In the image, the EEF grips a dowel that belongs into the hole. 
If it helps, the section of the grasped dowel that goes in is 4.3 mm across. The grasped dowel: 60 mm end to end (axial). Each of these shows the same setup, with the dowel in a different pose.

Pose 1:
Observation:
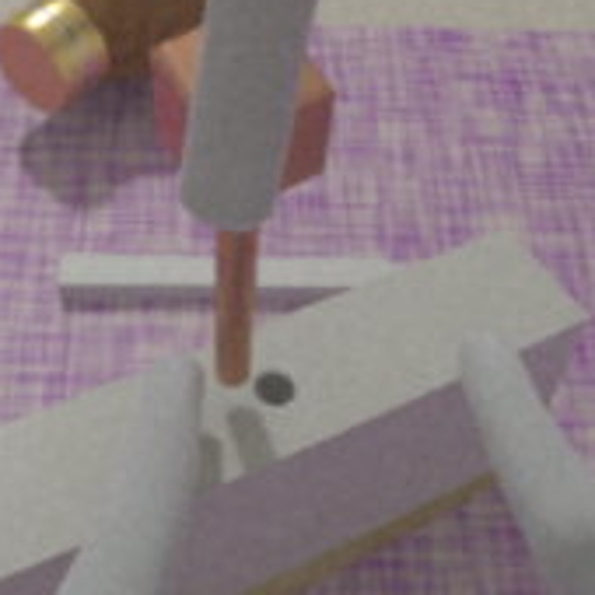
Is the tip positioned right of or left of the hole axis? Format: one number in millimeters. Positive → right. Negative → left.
-5.4

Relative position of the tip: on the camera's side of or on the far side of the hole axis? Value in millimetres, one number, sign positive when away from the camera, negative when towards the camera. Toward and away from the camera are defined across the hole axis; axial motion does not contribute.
-2.0

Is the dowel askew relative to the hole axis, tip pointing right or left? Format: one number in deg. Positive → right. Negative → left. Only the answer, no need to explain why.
2.3

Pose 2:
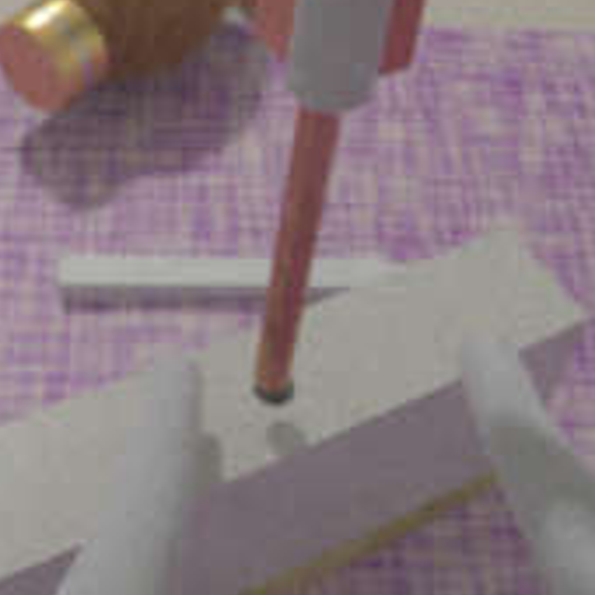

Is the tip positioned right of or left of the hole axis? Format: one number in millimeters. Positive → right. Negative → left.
-0.7

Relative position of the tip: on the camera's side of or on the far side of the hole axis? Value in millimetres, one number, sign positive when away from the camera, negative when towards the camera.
-2.8

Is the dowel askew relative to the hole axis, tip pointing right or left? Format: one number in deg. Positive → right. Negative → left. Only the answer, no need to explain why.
0.3

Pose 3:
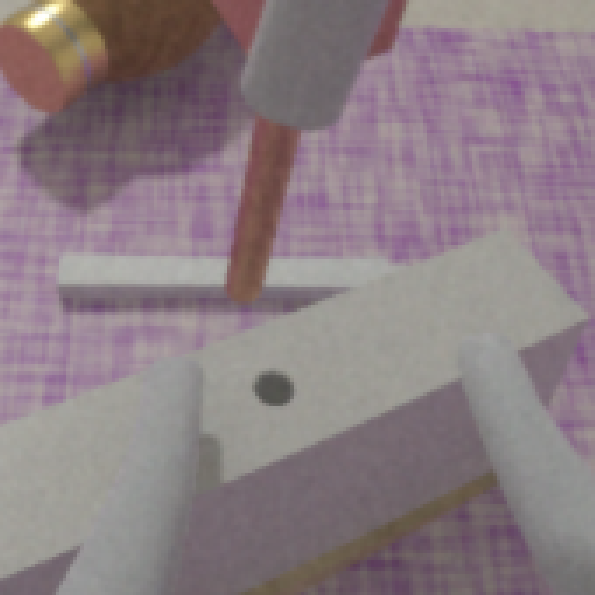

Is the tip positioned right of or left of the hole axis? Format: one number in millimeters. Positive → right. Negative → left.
-5.7

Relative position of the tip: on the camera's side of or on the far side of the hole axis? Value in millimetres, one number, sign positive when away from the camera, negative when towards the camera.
-1.2

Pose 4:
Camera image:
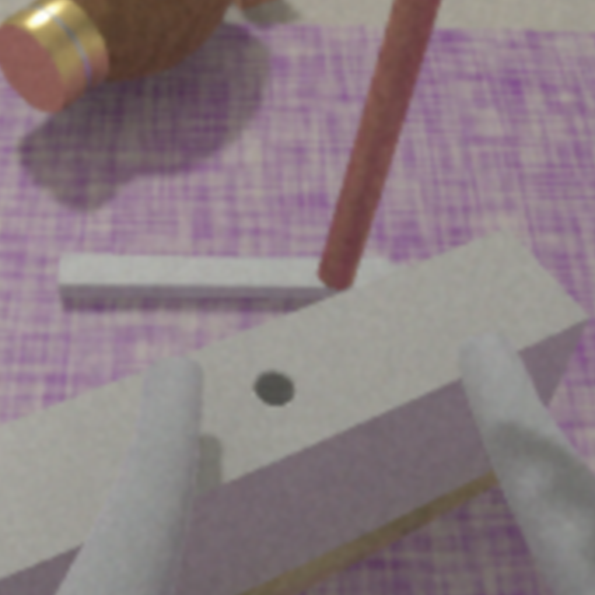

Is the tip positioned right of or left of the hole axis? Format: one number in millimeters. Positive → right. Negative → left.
4.1

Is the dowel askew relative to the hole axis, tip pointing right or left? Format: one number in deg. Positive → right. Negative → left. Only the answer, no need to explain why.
-2.8

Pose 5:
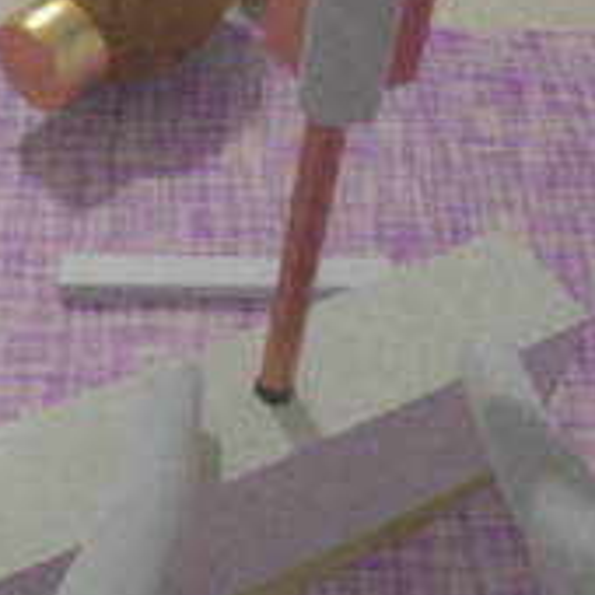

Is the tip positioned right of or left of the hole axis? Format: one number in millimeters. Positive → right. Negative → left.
0.0

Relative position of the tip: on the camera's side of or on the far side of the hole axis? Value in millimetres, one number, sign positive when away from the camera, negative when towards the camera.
0.0

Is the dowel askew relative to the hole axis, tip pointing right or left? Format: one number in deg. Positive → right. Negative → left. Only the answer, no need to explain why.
0.0

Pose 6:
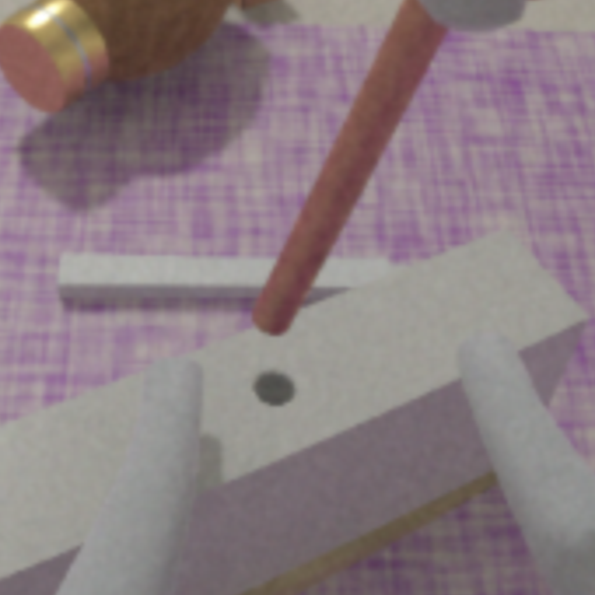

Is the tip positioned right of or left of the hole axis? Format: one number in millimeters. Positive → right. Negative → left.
-1.9

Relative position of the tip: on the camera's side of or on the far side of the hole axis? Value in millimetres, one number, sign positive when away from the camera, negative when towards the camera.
-10.9

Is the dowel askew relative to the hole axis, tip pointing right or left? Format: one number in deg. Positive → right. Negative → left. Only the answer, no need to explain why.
-10.5

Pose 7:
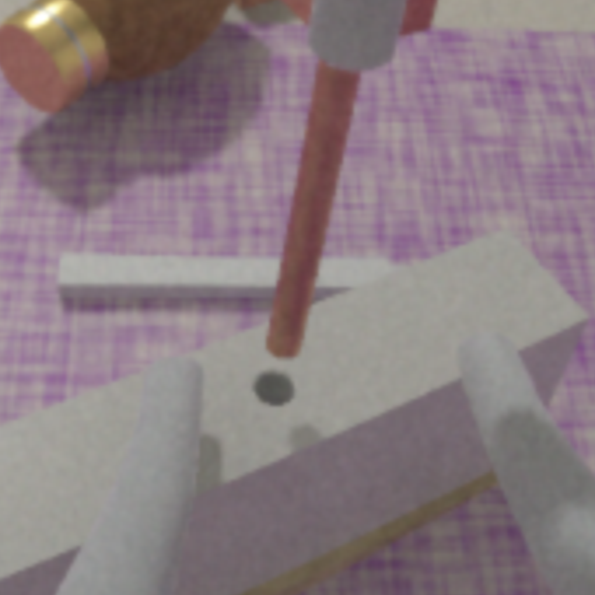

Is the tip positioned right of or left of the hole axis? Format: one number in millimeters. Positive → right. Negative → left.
0.0

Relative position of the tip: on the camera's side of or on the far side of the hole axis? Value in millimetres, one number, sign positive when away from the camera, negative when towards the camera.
-0.2

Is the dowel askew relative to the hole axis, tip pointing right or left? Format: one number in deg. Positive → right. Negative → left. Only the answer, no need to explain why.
-0.2
